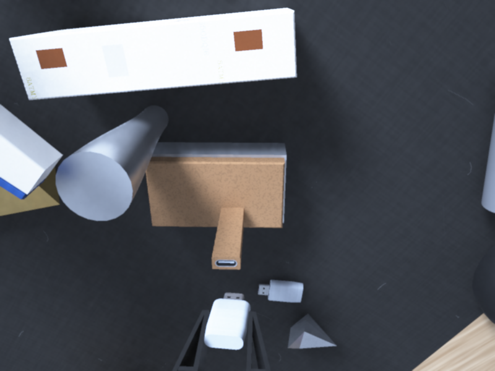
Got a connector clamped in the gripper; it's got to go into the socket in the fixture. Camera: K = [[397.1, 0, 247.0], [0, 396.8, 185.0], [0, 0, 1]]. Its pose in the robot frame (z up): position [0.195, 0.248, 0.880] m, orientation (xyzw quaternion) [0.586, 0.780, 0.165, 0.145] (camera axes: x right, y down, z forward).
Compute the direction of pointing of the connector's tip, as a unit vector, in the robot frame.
[0.09, 0.10, -0.99]
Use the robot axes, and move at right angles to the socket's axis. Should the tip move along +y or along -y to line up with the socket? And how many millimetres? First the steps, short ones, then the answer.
Move right ≈ -5.0 mm, along [-0.17, 0.99, 0.00]
Move to the far side ≈ -10.0 mm, along [0.99, 0.17, 0.00]
y: -5.0 × 0.99 + -10.0 × 0.17 = -6.6 mm
Answer: -y, 6.6 mm
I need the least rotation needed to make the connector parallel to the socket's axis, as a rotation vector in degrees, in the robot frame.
[-6, 5, 0]
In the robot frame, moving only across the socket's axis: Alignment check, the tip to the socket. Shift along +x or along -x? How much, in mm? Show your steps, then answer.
Move right ≈ -5.0 mm, along [-0.17, 0.99, 0.00]
Move to the far side ≈ -10.0 mm, along [0.99, 0.17, 0.00]
x: -5.0 × -0.17 + -10.0 × 0.99 = -9.0 mm
Answer: -x, 9.0 mm
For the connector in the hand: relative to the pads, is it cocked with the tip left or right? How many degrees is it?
Right, 4 degrees
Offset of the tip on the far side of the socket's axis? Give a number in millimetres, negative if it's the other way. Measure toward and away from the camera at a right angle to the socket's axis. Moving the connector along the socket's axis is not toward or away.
10.0
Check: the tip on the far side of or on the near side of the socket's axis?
Far side
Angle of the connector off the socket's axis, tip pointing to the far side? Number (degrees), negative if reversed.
6
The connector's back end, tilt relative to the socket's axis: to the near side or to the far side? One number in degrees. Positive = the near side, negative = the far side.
6
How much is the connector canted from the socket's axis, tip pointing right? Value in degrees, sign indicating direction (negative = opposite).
5
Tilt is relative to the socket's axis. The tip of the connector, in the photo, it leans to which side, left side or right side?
right
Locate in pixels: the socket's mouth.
(226, 263)
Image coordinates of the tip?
(234, 295)
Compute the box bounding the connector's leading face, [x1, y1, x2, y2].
[224, 292, 244, 298]
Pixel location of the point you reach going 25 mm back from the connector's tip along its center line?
(224, 336)
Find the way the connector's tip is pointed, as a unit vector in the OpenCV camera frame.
[0.11, -0.32, 0.94]
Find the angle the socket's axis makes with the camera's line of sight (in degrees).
37 degrees
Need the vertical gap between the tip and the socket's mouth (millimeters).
7.7 mm
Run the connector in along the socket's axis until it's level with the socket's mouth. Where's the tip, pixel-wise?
(235, 283)
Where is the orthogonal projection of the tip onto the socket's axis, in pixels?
(224, 274)
